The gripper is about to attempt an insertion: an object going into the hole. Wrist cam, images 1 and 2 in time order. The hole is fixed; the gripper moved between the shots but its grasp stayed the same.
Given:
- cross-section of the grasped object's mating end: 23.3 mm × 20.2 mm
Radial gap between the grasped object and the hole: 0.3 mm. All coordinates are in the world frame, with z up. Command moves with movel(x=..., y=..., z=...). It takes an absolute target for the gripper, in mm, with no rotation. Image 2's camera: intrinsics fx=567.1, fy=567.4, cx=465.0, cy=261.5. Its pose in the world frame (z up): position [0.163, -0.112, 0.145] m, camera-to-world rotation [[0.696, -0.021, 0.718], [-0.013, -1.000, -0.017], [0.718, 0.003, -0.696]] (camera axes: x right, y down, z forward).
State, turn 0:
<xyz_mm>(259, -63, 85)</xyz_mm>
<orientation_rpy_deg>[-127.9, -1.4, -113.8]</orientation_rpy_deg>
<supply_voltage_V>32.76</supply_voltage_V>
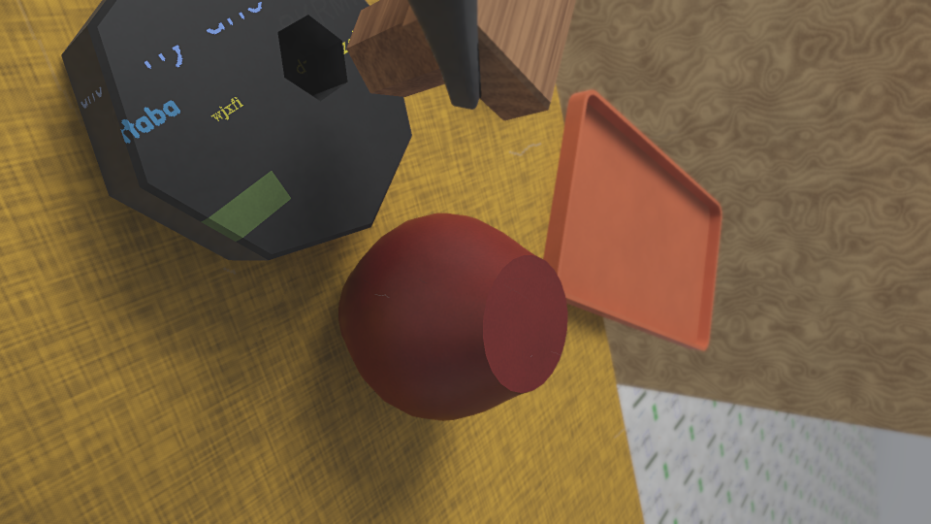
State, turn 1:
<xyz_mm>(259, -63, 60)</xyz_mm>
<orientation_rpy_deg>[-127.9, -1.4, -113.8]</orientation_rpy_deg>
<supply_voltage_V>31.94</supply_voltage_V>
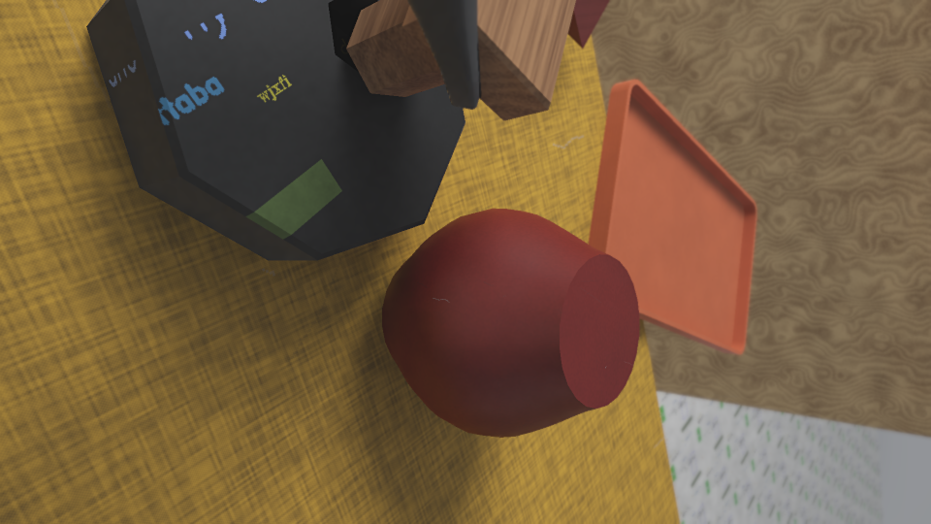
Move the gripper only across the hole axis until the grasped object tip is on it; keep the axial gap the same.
movel(x=255, y=-58, z=60)
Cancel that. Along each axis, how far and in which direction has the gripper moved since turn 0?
(0, 0, -25)
